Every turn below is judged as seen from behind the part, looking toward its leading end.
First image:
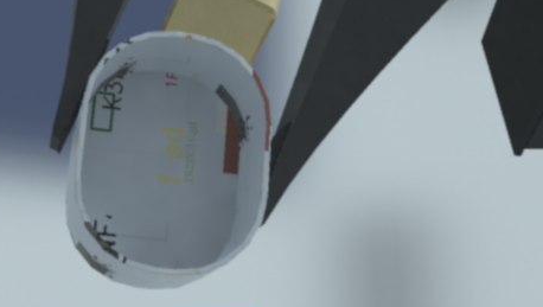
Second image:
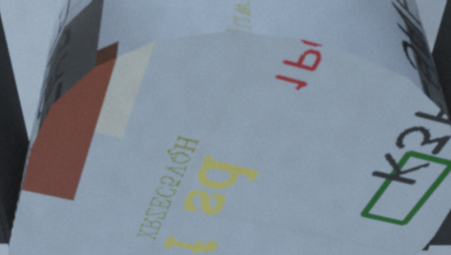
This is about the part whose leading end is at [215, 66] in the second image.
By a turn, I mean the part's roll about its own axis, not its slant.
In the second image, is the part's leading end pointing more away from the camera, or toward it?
Away
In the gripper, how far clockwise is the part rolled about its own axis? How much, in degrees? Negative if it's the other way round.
18
